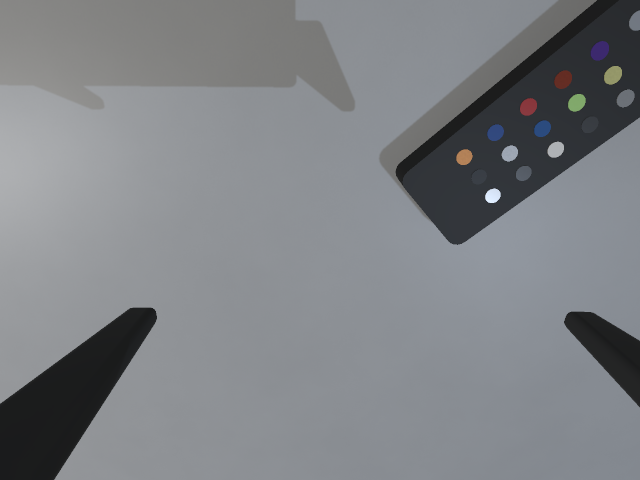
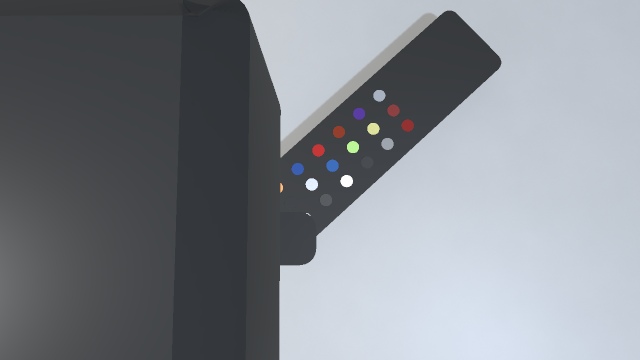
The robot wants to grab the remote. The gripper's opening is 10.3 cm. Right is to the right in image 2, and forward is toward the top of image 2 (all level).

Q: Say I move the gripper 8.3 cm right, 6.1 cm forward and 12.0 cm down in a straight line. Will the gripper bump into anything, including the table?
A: Yes.
